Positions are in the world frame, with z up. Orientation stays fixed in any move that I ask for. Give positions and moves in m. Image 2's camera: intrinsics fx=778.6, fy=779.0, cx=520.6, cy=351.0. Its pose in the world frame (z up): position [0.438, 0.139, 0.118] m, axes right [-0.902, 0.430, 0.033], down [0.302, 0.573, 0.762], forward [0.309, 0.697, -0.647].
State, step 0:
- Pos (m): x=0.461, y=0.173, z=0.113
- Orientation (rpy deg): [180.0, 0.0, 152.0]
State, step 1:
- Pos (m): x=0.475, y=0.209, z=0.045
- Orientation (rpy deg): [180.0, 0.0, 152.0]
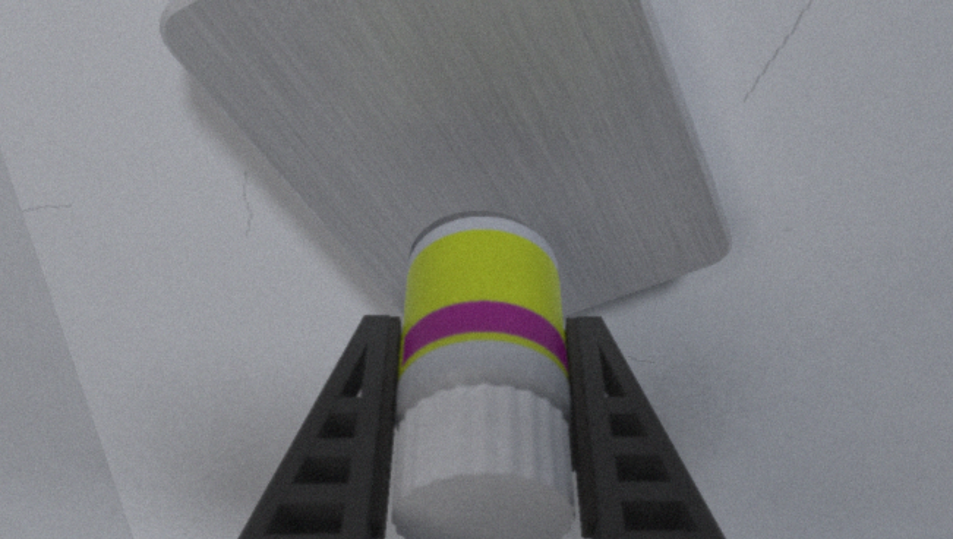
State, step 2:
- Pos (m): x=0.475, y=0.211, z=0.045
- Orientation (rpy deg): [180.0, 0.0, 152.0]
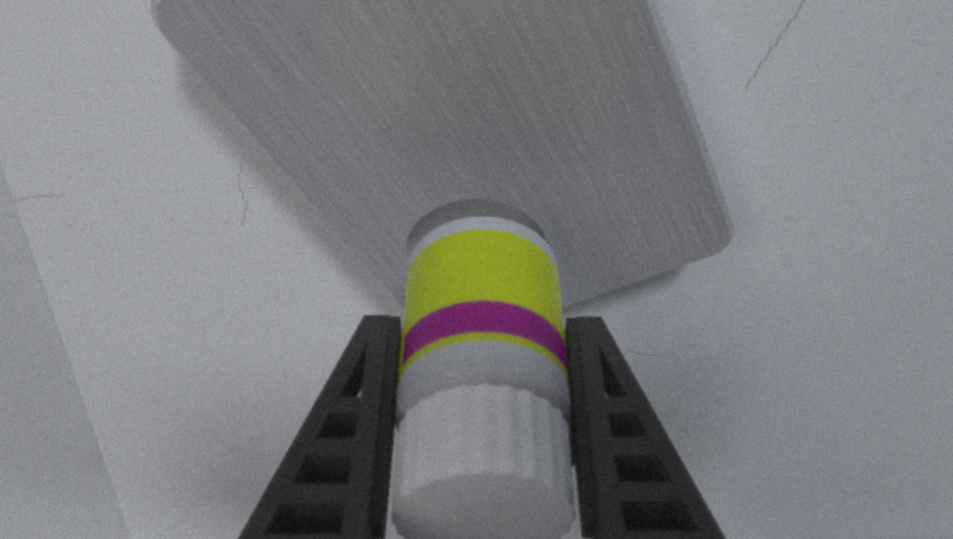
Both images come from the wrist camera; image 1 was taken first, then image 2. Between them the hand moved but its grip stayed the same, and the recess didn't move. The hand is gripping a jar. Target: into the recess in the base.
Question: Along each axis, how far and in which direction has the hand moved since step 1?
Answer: x=0.000, y=0.002, z=0.000
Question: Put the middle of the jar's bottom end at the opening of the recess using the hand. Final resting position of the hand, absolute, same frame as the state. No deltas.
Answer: x=0.482, y=0.222, z=0.028
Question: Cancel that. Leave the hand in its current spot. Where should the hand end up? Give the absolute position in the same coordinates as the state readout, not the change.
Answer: x=0.475, y=0.211, z=0.045
